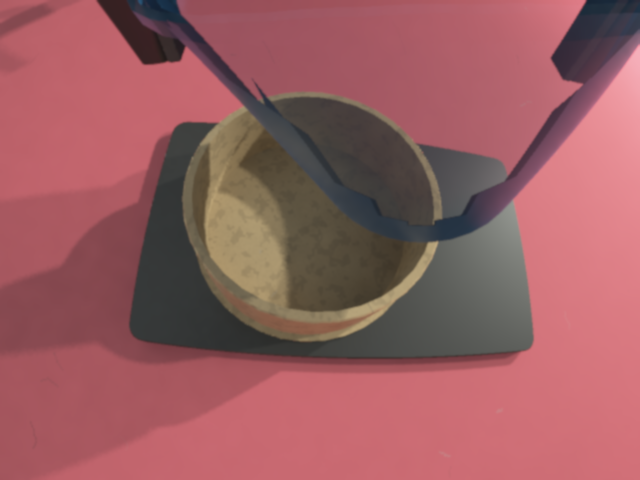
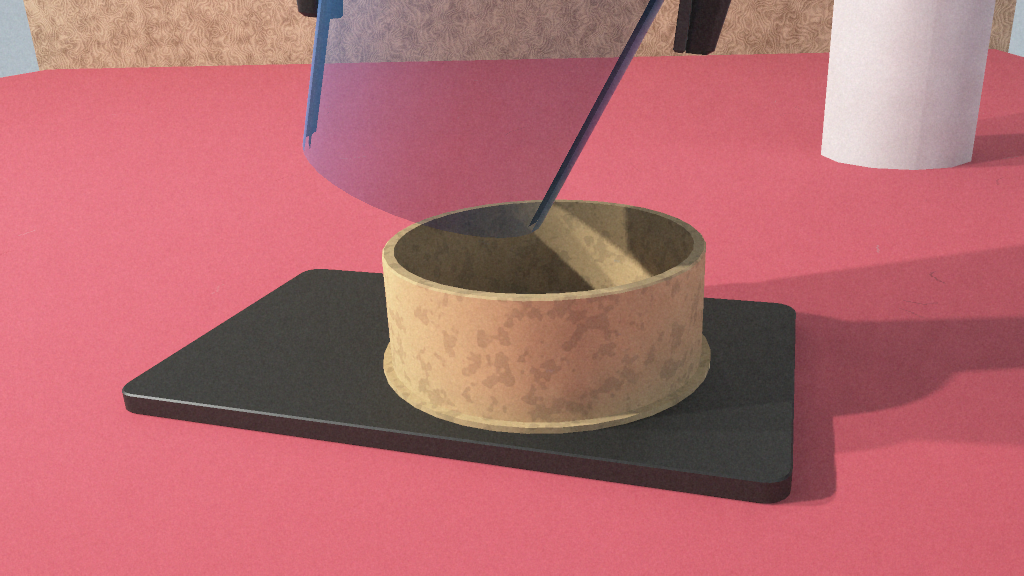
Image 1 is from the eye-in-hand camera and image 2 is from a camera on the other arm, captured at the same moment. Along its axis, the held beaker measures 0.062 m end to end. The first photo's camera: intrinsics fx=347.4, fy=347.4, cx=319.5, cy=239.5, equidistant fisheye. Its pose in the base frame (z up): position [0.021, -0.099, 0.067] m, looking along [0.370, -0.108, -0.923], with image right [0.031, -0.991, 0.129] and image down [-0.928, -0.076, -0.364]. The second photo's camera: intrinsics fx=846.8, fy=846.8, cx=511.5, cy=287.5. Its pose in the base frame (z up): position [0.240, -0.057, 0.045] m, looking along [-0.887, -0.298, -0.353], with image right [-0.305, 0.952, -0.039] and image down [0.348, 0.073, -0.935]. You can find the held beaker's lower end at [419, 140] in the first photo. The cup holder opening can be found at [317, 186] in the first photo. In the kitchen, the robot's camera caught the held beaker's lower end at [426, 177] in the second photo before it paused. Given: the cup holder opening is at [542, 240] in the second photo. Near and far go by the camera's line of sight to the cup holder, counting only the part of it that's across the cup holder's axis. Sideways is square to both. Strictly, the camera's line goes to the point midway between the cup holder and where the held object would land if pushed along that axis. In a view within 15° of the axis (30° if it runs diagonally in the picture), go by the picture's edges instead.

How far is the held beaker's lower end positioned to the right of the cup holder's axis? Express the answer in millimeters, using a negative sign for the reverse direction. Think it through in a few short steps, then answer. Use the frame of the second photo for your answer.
Leading end at [426, 177], cup holder at [542, 240]
Gap along the axis ≈ 15.1 mm
Pushed straight in, it lands at [431, 244]
Its miss has a component of 110.7 px left
Scale that way ≈ 4.49 px/mm
Offset = 110.7 / 4.49 = 24.7 mm
Final answer: -24.7

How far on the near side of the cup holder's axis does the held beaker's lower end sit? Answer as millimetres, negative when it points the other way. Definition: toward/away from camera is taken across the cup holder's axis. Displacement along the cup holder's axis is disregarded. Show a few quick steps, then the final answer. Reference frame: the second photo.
The second photo: leading end at [426, 177], cup holder at [542, 240]
The first photo: leading end at [419, 140], cup holder at [317, 186]
Let g be the gap along the axis, d the offset away from the second photo's camera, and s the offset to the right in the second photo
s ≈ -24.7 mm
In the second photo it looks 14.2 mm out along the axis: 0.95 g + 0.3 d + 0.02 s = 14.2
In the first photo it looks 17.5 mm out along the axis: 0.52 g - 0.74 d - 0.43 s = 17.5
Solving: g = 15.1 mm, d = 1.3 mm
Final answer: -1.3

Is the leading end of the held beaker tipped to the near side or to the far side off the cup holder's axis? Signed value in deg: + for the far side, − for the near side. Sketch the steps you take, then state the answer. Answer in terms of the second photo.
If it were straight, the held beaker would be seen about 77° from end-on
It's seen about 71° from end-on
Its top leans 77 - 71 = 6° to the near side, so its leading end points to the far side
Final answer: 6

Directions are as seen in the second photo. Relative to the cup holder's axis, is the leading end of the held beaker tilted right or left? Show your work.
Leading end at [426, 177]
30 mm back along its center line: [469, 43]
If it were straight, that would be at [416, 33]
The difference has a component of 53.7 px right
At about 4.93 px/mm, that's 53.7 / 4.93 = 10.9 mm
Its top leans asin(10.9 / 30) = 21° that way, so its leading end points left
Final answer: left
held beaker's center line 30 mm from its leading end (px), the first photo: [415, 48]
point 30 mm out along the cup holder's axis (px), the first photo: [336, 108]
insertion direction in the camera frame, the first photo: [-0.13, 0.36, 0.92]
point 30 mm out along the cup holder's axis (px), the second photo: [538, 104]
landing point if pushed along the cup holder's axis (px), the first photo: [400, 172]

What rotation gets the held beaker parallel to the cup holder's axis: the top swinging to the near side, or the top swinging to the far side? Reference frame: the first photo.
far side

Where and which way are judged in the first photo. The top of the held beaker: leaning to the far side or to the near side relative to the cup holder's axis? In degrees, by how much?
near side, 11°
